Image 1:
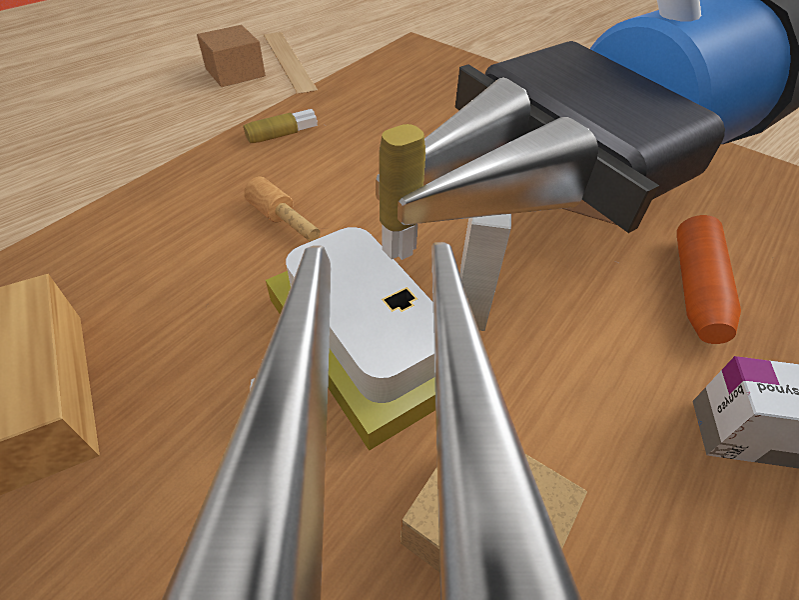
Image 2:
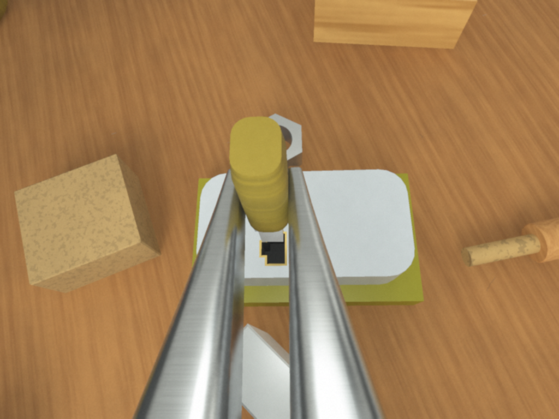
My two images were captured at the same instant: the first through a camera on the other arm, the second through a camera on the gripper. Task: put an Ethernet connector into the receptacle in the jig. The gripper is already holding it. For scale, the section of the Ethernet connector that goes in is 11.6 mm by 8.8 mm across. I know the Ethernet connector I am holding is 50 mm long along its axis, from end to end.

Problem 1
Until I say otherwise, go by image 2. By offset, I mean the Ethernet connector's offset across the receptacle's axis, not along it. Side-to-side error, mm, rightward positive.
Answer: 0.9 mm
